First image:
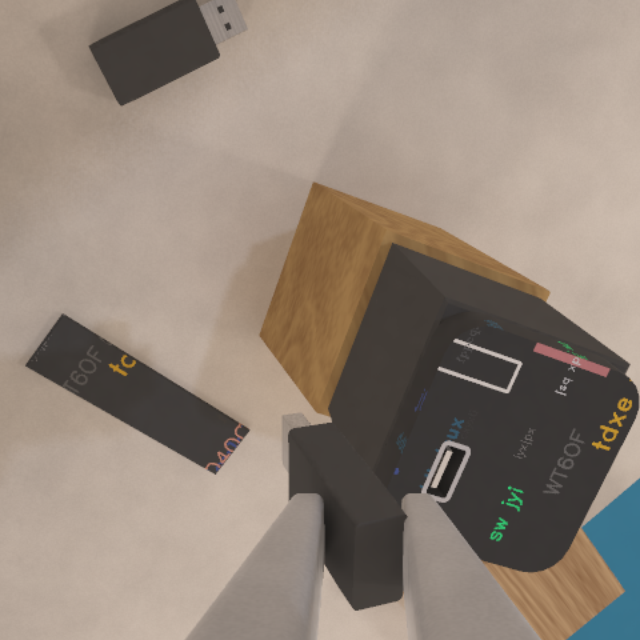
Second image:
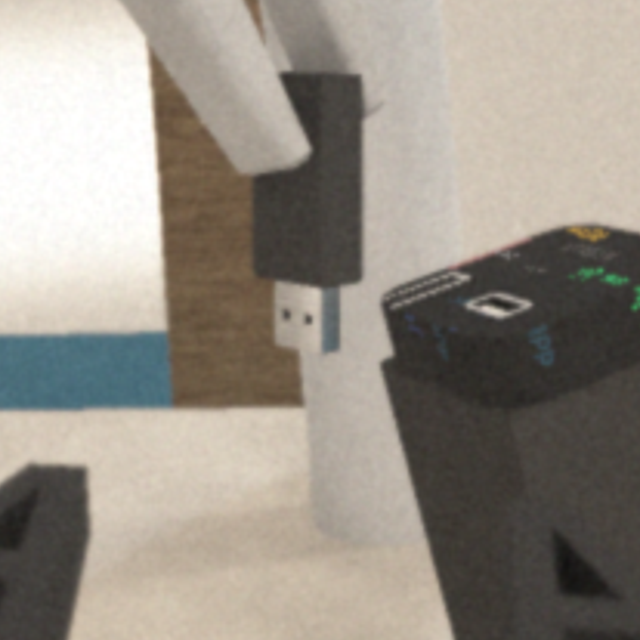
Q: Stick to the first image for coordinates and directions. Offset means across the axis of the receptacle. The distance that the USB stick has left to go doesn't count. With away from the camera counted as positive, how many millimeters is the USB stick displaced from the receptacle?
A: -23.9 mm
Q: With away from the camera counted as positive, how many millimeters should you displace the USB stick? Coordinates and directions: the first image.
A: 23.9 mm
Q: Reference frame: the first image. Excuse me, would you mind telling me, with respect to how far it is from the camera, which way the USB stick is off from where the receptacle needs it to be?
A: Too near the camera
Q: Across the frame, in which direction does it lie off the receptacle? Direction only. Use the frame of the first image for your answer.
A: left
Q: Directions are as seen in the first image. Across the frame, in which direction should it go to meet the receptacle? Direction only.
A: right
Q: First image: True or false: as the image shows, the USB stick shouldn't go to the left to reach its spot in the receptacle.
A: True
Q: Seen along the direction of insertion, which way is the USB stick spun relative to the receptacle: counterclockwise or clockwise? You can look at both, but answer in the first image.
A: It's spun counterclockwise.
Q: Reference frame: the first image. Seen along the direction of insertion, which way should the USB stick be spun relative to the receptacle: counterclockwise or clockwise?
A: It should be spun clockwise.
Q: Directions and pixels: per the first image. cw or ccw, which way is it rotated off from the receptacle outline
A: ccw
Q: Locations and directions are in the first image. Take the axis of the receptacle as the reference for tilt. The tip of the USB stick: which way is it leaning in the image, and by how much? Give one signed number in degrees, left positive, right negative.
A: 11°
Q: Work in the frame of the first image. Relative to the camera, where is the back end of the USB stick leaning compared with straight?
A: Away from the camera
